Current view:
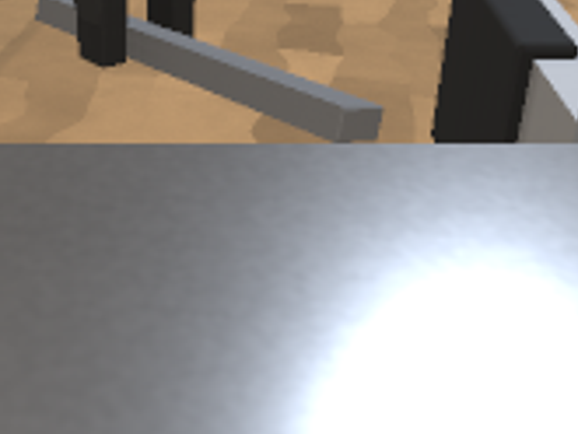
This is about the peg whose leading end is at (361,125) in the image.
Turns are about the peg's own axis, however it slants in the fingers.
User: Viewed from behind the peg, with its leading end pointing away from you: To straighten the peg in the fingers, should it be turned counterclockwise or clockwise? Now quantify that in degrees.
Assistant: clockwise, 13 degrees
